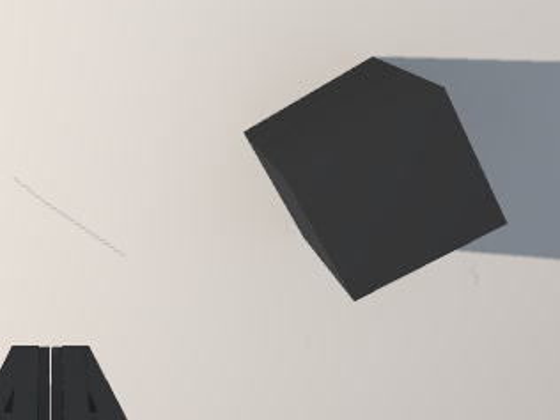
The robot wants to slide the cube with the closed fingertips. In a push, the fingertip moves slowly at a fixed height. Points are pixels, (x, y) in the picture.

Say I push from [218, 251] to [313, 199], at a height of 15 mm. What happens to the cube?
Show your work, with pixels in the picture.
In the picture, it goes mostly right.
The center of mass is at [363, 173].
The push's line passes through the center of mass.
Pushing right, through the center of mass, slides it with almost no turn.
Answer: It slides along with almost no turn.
